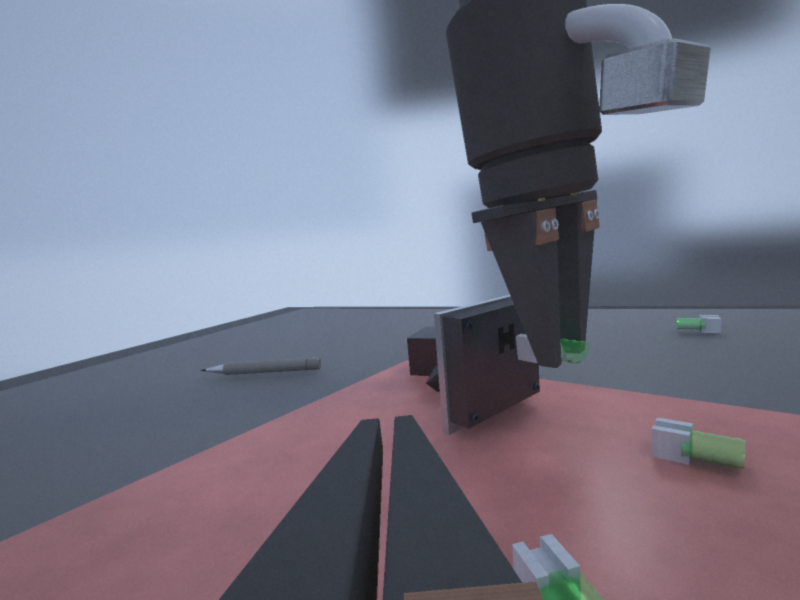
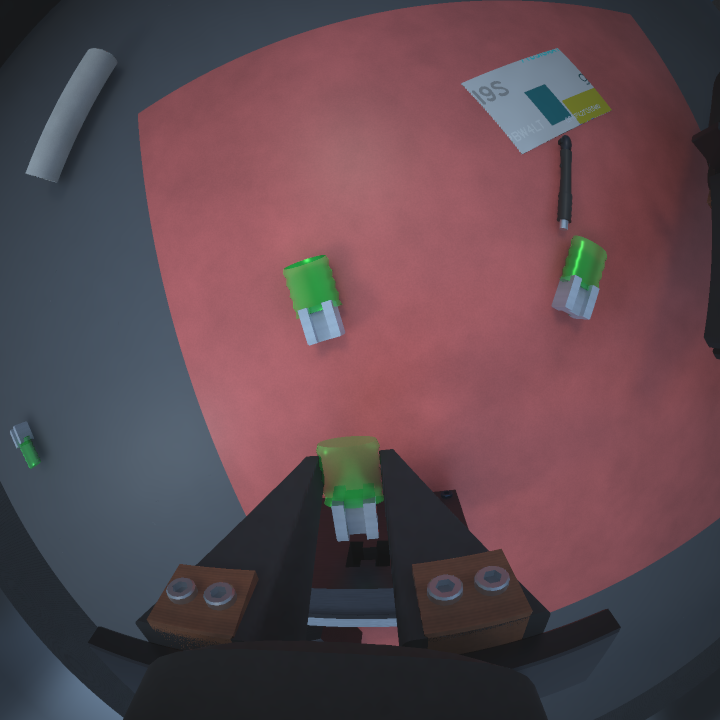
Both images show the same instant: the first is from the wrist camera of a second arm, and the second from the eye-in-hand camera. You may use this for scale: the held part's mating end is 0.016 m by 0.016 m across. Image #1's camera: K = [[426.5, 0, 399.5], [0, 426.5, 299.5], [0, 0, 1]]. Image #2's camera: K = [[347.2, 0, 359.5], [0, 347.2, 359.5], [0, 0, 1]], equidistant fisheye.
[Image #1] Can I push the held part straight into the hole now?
No. Turn the held part 5° clockwise, as seen from its rear end. Move the held part 2 mm up in the image and 4 mm closer to the camera. Then slide it straight in.
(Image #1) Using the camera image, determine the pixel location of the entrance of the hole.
(506, 338)
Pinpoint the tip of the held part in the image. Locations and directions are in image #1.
(523, 343)
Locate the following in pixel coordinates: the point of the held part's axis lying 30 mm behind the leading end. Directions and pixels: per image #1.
(567, 350)
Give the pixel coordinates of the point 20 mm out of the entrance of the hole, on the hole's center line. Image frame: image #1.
(533, 342)
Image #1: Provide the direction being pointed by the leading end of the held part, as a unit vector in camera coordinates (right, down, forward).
[-0.64, -0.05, 0.77]
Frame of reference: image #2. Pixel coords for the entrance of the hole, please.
(368, 553)
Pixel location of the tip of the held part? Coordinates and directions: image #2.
(358, 529)
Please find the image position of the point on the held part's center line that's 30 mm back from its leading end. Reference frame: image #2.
(349, 463)
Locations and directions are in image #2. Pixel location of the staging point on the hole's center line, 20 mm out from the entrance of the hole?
(364, 514)
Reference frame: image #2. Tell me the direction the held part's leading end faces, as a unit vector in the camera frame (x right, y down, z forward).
[0.10, 0.99, 0.13]
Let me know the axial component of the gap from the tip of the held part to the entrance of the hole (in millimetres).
11 mm
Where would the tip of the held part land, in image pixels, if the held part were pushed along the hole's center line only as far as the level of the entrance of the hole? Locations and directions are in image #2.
(360, 549)
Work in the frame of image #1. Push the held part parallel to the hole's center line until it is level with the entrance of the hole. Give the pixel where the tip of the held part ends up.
(510, 341)
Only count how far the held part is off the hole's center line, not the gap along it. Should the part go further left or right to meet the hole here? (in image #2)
right
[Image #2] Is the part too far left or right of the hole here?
left
